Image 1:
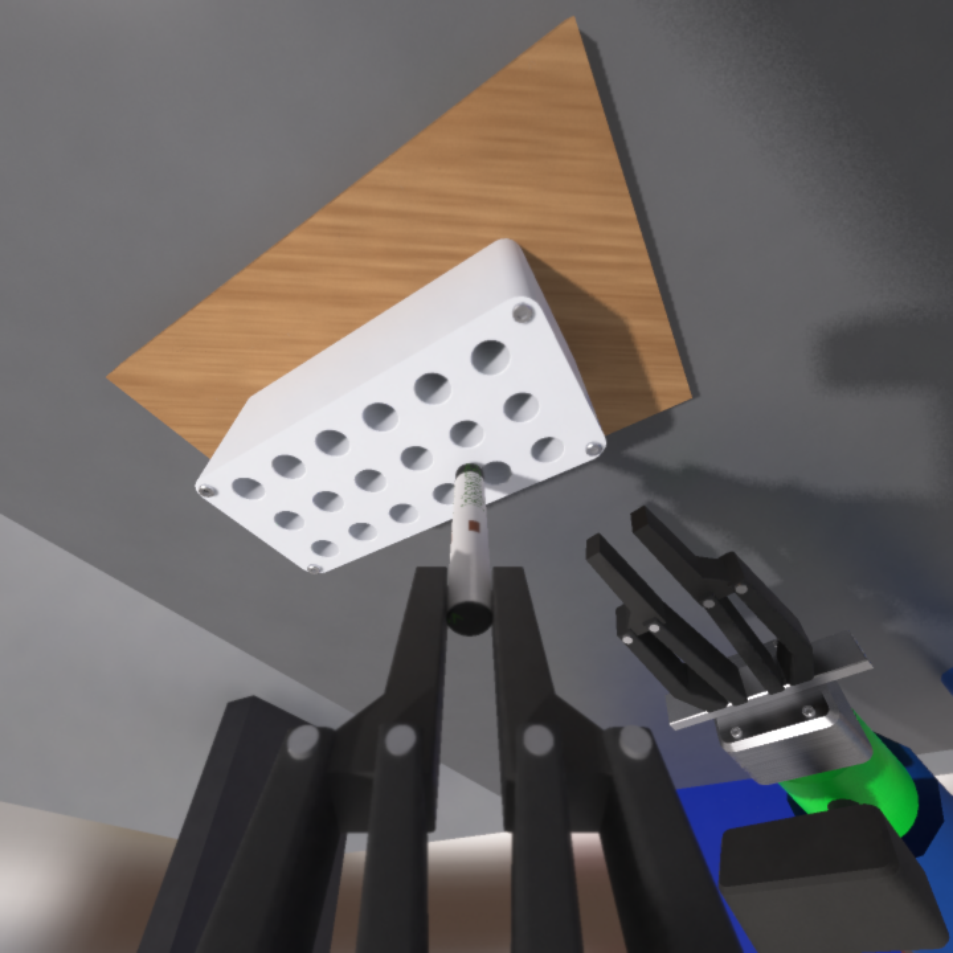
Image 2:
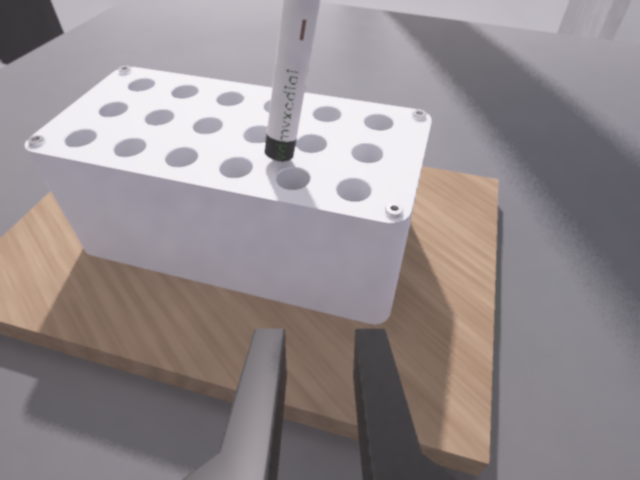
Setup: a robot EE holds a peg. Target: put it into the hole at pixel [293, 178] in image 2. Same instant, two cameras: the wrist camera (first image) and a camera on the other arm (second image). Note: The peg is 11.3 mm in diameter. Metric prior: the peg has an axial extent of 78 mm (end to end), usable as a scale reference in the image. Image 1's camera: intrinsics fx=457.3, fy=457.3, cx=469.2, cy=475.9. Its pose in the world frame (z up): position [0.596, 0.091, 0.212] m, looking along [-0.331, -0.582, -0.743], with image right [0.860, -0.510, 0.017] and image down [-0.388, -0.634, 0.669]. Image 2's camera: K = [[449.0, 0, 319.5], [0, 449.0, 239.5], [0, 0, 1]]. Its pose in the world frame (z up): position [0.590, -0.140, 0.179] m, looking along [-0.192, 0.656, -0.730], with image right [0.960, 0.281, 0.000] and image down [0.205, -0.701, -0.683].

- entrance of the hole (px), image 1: (496, 473)
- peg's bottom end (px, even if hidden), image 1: (469, 475)
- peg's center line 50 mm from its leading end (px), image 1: (469, 550)
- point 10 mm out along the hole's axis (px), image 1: (497, 491)
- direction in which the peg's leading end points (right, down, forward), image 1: [0.00, -0.44, 0.90]
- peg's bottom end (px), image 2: (278, 155)
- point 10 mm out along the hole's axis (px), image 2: (292, 155)
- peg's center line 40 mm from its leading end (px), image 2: (295, 42)
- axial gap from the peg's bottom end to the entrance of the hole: 3 mm
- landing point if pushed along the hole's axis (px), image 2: (279, 162)
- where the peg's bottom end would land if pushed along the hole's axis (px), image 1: (469, 470)

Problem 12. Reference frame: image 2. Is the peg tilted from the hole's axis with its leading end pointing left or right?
left

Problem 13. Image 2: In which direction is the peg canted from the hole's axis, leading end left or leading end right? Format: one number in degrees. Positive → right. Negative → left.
-11.8

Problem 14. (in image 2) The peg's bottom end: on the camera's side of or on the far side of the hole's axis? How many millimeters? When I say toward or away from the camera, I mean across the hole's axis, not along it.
far side, 10 mm

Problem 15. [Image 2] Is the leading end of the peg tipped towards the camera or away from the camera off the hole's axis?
towards

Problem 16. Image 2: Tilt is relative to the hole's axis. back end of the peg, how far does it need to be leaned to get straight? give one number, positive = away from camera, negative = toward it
-10.5°

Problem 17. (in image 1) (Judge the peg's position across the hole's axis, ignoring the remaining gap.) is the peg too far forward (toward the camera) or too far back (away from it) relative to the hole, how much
too far forward, 3 mm

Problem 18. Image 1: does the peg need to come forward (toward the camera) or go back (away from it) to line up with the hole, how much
back, 3 mm
